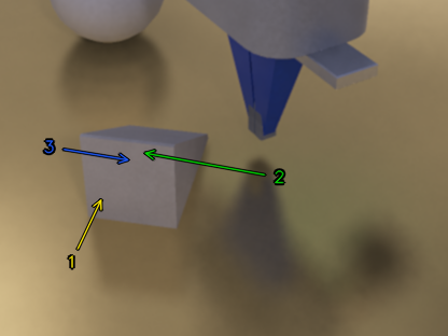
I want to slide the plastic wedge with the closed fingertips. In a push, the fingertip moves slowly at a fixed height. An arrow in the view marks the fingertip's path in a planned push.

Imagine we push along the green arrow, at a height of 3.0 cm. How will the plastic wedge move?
It slides, and turns clockwise by about 25° (seen from above).
